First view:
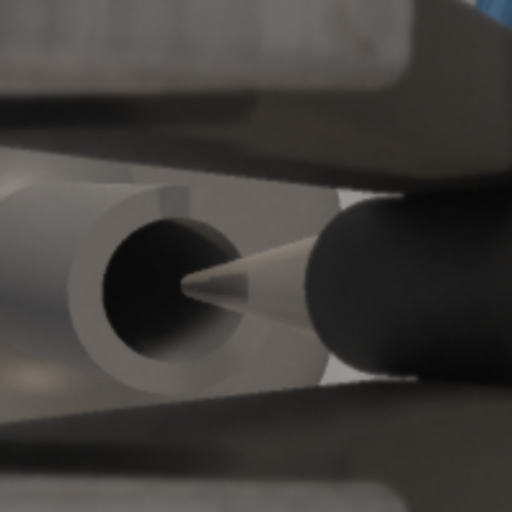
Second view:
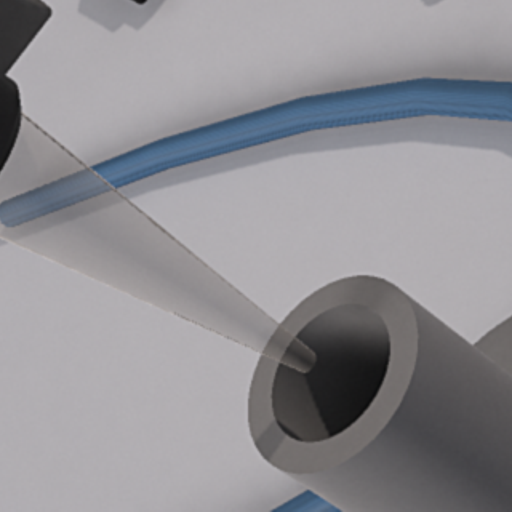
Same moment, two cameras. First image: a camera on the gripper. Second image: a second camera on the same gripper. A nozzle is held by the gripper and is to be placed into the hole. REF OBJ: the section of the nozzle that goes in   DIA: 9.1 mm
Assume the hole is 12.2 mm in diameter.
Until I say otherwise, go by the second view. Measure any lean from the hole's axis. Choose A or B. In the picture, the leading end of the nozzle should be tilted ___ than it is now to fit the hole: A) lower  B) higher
A

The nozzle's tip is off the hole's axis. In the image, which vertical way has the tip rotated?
Up

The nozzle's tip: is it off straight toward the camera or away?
Toward, by 3°.

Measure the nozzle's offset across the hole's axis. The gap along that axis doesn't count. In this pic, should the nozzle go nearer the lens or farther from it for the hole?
Nearer

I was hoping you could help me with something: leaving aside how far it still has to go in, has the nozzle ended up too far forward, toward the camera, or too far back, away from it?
back

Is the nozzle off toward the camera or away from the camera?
away from the camera
